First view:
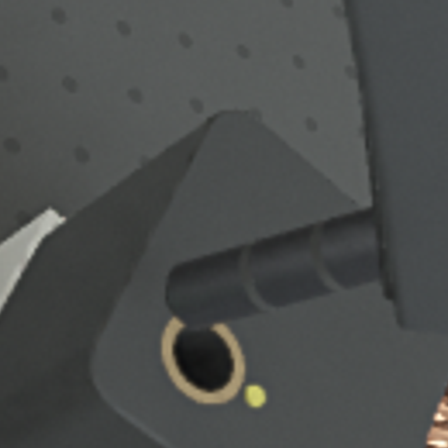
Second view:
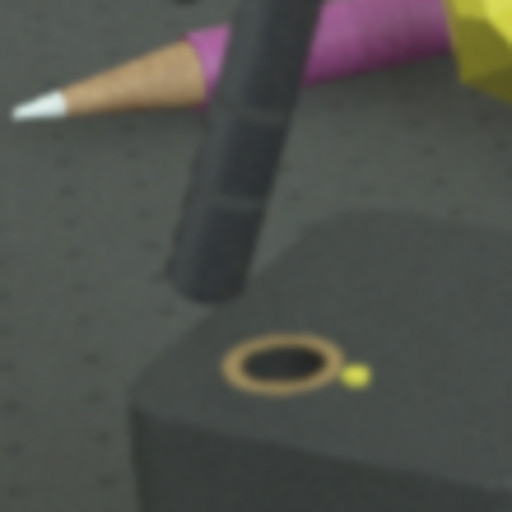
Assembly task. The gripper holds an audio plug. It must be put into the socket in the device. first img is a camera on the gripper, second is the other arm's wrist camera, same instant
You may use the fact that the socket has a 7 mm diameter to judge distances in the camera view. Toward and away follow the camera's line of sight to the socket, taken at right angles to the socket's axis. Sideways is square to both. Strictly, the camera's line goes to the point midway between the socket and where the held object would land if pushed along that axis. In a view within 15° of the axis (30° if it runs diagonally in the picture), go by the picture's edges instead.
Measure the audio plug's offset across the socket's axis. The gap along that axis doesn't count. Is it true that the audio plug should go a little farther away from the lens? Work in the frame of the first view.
Yes
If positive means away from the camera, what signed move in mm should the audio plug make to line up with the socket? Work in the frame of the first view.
+3.3 mm
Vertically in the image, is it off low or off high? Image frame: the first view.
High
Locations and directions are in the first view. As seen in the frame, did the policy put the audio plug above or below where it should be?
Above
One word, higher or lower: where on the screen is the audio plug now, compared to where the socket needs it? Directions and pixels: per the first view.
higher
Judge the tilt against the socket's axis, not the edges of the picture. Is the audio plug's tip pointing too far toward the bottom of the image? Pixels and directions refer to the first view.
No
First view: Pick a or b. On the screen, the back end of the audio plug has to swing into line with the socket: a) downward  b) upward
b
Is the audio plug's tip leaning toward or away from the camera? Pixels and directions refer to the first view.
It's leaning toward the camera.
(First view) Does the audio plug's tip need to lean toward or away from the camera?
It needs to lean away from the camera.
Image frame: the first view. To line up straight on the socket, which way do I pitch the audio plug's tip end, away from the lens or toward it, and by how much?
Away from the lens, 13°
